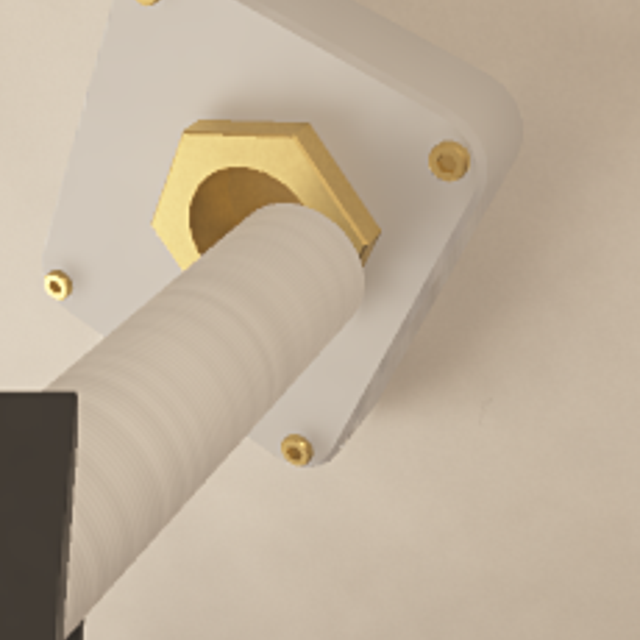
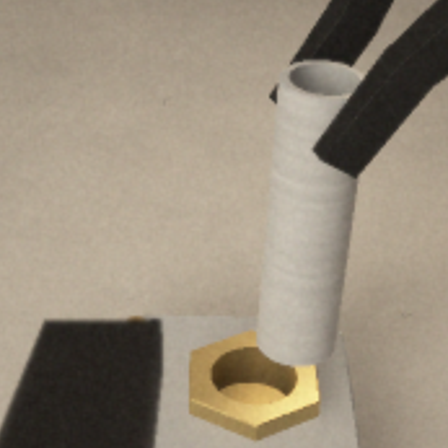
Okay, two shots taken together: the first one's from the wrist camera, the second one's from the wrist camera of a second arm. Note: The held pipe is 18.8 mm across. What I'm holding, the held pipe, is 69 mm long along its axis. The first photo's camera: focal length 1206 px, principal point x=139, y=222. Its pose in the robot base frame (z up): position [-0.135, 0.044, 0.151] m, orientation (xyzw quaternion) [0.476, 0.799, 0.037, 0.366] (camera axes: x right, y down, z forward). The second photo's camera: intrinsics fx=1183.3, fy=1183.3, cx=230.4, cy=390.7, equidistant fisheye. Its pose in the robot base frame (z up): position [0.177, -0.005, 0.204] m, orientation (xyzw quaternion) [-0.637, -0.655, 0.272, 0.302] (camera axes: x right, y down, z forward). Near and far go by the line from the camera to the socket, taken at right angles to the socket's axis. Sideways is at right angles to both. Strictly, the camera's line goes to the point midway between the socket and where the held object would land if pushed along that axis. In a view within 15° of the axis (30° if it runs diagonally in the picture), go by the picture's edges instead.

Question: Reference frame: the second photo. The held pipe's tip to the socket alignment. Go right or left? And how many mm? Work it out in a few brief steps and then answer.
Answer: Tip at x=295, y=340, socket at x=254, y=375
Gap along the axis ≈ 7.0 mm
Pushed straight in, it lands at x=293, y=363
Its miss has a component of 37.9 px right
Scale that way ≈ 4.2 px/mm
Offset = 37.9 / 4.2 = 9.0 mm
Answer: 9.0 mm left
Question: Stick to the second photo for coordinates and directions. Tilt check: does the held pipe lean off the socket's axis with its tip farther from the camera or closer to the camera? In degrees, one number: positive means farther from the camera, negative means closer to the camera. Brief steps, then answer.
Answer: If it were straight, the held pipe would be seen about 51° from end-on
It's seen about 51° from end-on
Its back end leans 51 - 51 = 0°
Answer: 0
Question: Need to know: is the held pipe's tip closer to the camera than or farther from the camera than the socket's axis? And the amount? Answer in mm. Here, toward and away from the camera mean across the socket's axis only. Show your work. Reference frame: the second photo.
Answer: The second photo: tip at x=295, y=340, socket at x=254, y=375
The first photo: tip at x=297, y=268, socket at x=251, y=234
Let g be the gap along the axis, d the offset away from the second photo's camera, and s the offset to the right in the second photo
s ≈ 9.0 mm
In the second photo it looks 8.9 mm out along the axis: 0.75 g + 0.66 d - 0.01 s = 8.9
In the first photo it looks -1.6 mm out along the axis: 0.63 g - 0.75 d - 0.19 s = -1.6
Solving: g = 7.0 mm, d = 5.7 mm
Answer: 5.7 mm farther
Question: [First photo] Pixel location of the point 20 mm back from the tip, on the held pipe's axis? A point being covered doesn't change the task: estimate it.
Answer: x=222, y=341
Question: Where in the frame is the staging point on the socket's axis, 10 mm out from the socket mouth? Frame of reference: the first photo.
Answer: x=215, y=265
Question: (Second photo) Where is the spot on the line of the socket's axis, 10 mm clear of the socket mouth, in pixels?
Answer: x=256, y=342
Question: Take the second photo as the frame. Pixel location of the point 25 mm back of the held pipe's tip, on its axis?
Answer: x=305, y=254
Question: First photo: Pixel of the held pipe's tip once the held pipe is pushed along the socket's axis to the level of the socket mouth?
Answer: x=321, y=246
